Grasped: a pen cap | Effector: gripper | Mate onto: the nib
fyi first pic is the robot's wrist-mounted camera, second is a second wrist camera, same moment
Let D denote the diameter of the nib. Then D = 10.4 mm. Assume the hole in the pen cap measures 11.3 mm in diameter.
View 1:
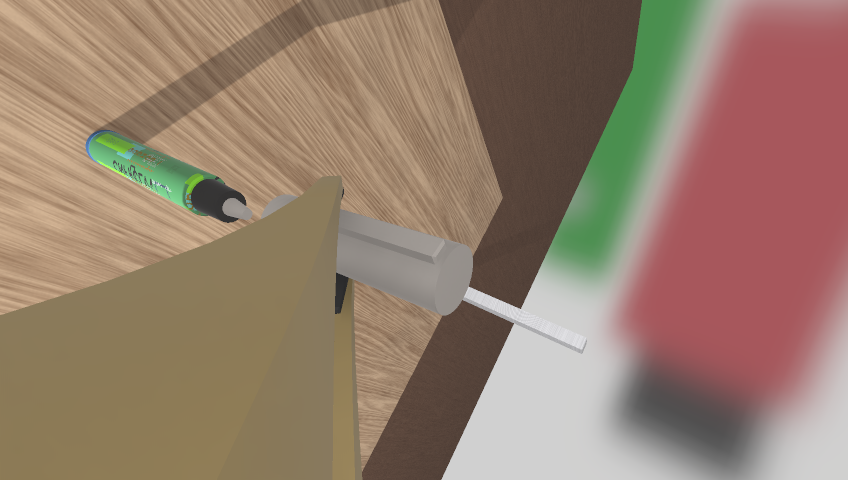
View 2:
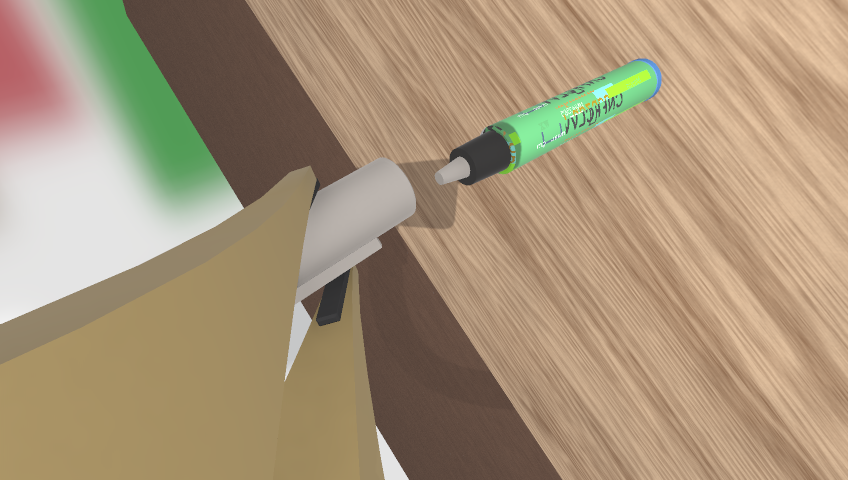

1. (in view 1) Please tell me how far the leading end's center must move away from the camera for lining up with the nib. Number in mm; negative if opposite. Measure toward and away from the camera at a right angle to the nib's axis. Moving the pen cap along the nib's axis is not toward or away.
-4.0
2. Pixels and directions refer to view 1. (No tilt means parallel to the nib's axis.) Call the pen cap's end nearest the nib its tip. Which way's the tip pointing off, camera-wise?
Away from the camera.
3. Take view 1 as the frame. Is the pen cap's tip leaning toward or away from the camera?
It's leaning away from the camera.
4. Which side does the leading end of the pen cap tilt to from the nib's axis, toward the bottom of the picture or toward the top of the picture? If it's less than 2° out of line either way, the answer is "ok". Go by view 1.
Down
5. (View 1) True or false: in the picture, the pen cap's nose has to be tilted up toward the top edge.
True
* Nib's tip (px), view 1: (247, 214)
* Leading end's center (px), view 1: (283, 221)
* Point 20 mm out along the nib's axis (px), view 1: (297, 238)
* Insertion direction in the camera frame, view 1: [-0.82, -0.32, 0.47]
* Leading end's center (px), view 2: (395, 186)
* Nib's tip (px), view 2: (439, 178)
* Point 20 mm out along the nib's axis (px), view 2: (366, 213)
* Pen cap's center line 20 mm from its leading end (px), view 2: (321, 230)
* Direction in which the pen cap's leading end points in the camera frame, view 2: [0.75, -0.51, 0.43]
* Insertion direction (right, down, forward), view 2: [0.77, -0.43, 0.47]
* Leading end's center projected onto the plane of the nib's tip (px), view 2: (425, 172)
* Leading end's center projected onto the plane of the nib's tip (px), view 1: (262, 211)
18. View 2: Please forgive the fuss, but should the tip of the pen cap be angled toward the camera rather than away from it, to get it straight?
No
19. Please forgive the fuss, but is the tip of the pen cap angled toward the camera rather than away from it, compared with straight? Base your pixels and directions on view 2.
Yes
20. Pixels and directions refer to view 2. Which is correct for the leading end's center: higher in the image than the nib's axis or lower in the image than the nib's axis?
Higher
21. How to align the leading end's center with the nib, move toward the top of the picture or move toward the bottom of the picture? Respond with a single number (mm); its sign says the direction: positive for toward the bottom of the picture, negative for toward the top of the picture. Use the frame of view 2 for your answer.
+2.6
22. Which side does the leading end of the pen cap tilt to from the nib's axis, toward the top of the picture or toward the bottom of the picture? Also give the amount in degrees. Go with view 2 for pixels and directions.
Up, 5°
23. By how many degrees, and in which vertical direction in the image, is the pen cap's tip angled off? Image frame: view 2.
5° up
